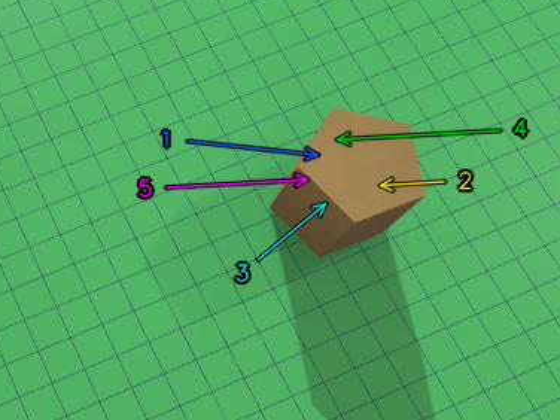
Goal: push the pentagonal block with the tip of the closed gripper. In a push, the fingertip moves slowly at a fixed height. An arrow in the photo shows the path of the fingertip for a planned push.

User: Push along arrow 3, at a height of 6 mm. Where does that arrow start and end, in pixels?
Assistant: From (257, 260) to (325, 204)

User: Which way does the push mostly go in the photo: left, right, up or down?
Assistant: right

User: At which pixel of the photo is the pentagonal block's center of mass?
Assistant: (345, 184)

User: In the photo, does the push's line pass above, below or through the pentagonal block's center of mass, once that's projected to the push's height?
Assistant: Through it

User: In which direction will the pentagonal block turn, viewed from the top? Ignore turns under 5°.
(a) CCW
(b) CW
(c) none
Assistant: c
